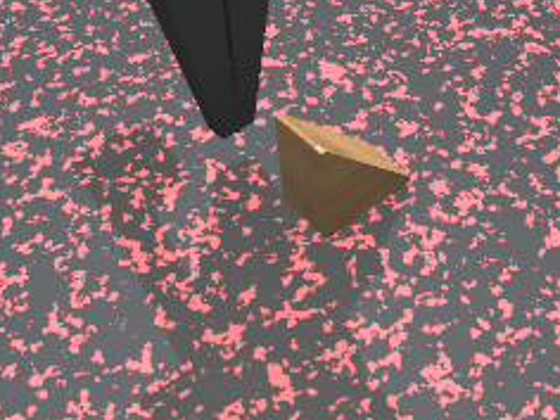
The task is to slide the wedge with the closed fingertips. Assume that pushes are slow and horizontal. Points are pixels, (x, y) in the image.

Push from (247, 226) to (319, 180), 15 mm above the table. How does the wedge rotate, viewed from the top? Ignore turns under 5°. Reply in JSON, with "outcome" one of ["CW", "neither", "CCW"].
{"outcome": "neither"}
